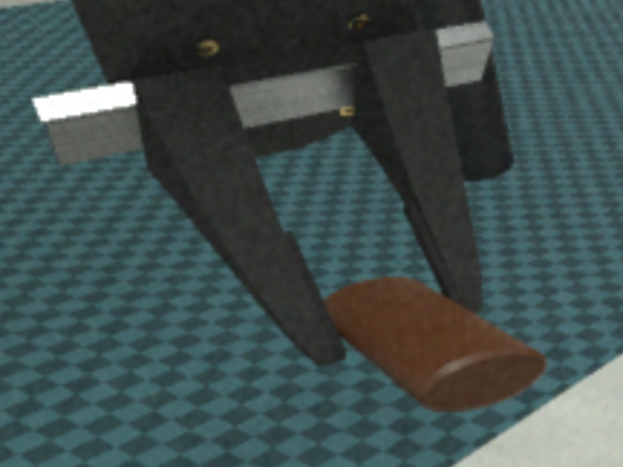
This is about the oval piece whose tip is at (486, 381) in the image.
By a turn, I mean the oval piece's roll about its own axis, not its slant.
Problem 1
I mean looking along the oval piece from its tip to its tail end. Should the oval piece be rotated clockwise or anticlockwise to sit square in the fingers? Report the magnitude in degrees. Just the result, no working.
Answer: Anticlockwise, 5 degrees
